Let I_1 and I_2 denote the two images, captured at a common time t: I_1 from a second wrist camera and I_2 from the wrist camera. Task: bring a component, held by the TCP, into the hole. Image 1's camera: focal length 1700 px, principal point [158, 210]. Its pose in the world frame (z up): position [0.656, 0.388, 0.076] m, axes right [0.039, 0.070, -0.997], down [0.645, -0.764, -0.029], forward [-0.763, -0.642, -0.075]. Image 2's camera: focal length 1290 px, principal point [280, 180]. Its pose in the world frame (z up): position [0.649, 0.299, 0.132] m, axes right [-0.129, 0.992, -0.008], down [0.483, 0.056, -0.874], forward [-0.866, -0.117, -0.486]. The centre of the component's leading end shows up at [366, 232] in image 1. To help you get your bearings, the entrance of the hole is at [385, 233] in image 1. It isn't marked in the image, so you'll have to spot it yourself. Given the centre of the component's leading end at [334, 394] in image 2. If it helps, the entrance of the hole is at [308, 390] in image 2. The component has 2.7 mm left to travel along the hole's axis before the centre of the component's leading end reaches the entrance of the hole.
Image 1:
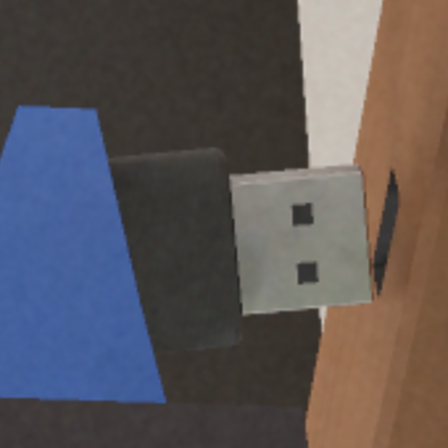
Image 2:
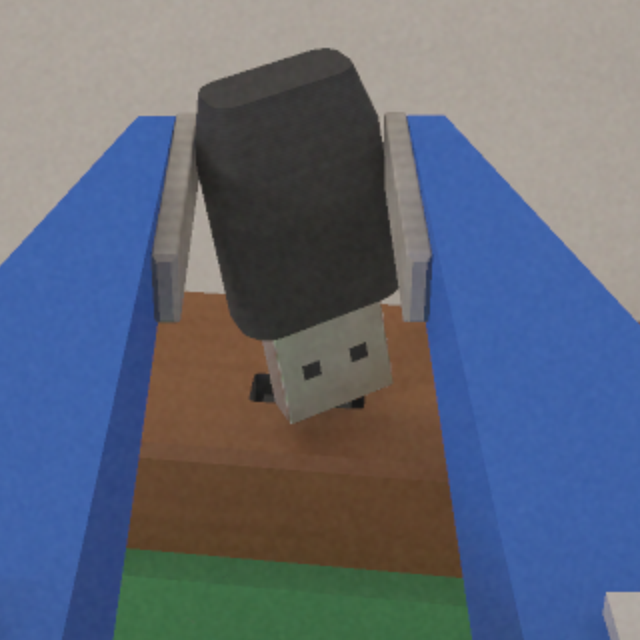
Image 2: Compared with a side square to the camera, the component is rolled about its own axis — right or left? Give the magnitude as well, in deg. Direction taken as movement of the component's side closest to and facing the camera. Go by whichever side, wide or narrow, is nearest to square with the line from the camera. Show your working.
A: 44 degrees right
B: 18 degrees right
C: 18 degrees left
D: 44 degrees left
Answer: Across its tip, its midline runs from [282, 414] to [385, 374]
Square to the camera, that would run from [279, 404] to [390, 383]
So it's rolled about 18° right
Final answer: B
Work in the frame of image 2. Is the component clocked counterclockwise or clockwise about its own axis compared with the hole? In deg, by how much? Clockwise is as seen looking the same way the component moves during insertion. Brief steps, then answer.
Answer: Across its tip, its midline runs from [282, 414] to [385, 374]
Matched to the hole, that would run from [279, 397] to [391, 391]
So it's rolled about 29° counterclockwise
Final answer: Counterclockwise, 29 degrees
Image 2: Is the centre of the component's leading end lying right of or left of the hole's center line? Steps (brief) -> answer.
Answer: Tip at [334, 394], hole at [308, 390]
Gap along the axis ≈ 2.7 mm
Pushed straight in, it lands at [334, 414]
Its miss has a component of 26.6 px right
Scale that way ≈ 9.26 px/mm
Offset = 26.6 / 9.26 = 2.9 mm
Final answer: Right
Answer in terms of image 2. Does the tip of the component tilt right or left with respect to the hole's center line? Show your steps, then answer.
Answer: Tip at [334, 394]
30 mm back along its center line: [287, 142]
If it were straight, that would be at [339, 142]
The difference has a component of 51.4 px left
At about 10.58 px/mm, that's 51.4 / 10.58 = 4.9 mm
Its back end leans asin(4.9 / 30) = 9° that way, so its tip points right
Final answer: Right
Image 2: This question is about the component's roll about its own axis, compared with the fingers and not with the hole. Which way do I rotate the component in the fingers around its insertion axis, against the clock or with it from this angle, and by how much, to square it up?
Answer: With the clock, 22°
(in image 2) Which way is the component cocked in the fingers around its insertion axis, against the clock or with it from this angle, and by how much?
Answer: Against the clock, 22°
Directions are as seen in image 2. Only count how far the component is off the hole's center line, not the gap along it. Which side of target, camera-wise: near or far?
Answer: Near.
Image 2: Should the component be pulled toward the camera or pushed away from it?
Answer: pushed
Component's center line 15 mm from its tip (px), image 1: [199, 248]
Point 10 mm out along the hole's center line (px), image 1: [278, 230]
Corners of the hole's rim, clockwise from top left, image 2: [254, 372], [367, 380], [363, 409], [248, 401]
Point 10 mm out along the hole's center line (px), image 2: [308, 315]
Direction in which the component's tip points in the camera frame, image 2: [0.17, 0.87, 0.46]
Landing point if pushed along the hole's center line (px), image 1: [396, 233]
